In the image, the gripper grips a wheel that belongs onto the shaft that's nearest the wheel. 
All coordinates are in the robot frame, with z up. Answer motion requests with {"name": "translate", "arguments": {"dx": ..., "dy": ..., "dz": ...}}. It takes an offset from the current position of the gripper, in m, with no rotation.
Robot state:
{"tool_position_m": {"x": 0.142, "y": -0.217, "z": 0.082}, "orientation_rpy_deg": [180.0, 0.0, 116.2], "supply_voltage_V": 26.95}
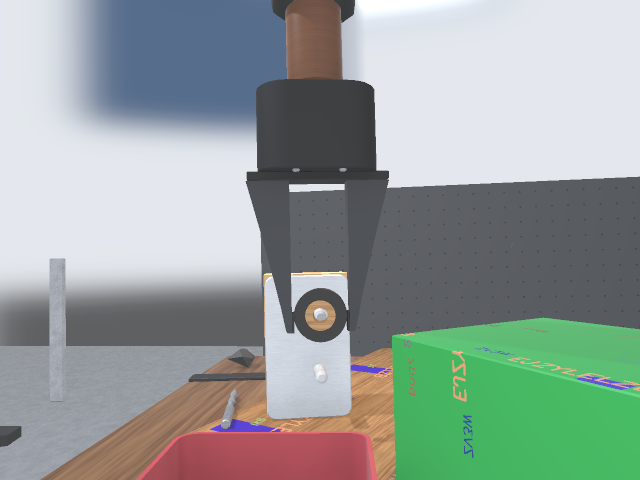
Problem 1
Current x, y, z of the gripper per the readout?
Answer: {"x": 0.142, "y": -0.217, "z": 0.082}
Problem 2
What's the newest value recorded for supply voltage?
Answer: 26.95 V
